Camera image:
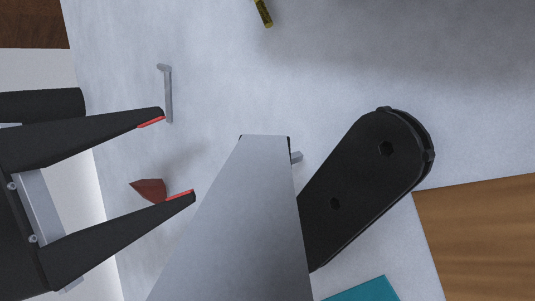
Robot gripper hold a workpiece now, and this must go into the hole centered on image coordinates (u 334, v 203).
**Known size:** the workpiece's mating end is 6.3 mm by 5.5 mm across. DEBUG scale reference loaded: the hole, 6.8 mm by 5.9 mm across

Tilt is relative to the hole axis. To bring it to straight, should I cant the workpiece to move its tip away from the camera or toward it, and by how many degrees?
Tip toward the camera, 26.1°

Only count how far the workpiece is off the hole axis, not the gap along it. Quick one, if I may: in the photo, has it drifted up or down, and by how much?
Up, 27.9 mm

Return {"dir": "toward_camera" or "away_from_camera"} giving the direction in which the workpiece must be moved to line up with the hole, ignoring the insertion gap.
{"dir": "toward_camera"}

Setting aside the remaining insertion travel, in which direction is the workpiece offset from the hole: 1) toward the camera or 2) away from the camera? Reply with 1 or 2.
2

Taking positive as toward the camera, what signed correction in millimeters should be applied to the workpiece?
+11.7 mm
